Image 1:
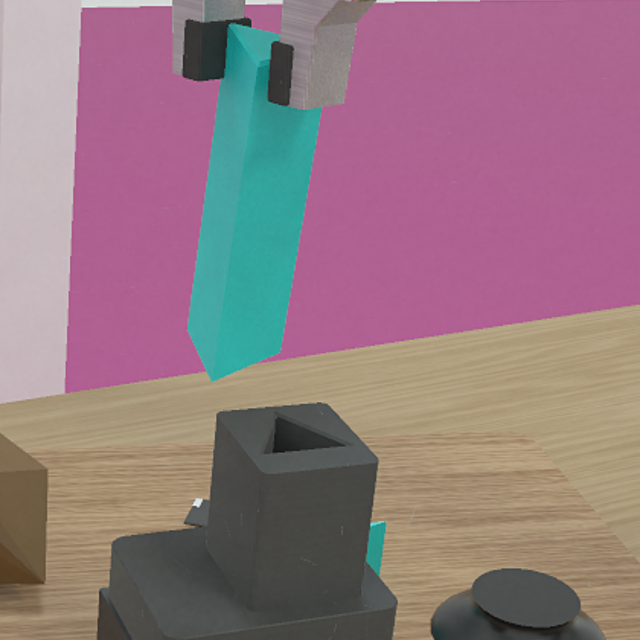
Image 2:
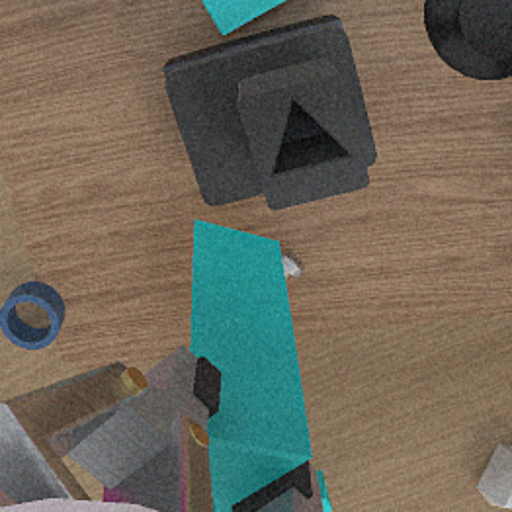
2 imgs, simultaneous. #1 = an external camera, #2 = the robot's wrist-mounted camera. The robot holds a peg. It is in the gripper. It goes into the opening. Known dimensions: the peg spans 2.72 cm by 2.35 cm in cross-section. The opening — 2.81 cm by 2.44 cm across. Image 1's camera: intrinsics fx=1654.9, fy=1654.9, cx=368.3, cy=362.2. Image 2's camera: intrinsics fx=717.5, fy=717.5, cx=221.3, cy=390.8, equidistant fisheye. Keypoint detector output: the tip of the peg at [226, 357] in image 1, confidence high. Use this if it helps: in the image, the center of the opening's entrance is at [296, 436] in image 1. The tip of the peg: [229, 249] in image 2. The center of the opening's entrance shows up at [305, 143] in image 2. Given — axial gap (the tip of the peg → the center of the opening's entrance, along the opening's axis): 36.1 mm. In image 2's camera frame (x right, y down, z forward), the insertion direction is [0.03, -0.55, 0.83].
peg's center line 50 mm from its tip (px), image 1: [250, 195]
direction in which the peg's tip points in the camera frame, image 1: [-0.17, 0.84, 0.51]
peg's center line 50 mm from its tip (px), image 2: [234, 349]
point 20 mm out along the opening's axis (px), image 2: [310, 158]
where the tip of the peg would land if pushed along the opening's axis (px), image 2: [231, 211]
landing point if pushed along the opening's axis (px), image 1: [216, 473]
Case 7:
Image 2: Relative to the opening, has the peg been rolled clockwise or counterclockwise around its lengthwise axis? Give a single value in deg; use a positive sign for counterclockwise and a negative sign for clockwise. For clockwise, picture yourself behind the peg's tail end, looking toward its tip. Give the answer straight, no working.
26
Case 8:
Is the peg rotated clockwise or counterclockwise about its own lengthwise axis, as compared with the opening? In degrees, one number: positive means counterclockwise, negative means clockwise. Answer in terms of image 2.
26
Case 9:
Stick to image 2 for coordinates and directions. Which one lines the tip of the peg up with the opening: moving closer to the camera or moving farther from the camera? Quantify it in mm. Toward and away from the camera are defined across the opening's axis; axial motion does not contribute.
closer, 22.2 mm
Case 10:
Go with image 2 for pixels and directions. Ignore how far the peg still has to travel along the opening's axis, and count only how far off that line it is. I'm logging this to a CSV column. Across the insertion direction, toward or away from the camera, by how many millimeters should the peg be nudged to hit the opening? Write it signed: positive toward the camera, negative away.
22.2
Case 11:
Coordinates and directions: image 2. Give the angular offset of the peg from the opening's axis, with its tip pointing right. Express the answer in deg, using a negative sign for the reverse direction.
-1
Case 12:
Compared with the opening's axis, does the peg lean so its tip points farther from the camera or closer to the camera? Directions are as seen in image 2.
closer
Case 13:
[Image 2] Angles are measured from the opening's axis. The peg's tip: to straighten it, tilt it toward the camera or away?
Away, by 8°.
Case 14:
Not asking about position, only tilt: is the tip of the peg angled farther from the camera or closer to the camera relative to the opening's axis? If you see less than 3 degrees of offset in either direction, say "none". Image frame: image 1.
farther
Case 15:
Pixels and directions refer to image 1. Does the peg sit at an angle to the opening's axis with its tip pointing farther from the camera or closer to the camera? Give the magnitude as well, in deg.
farther, 8 degrees
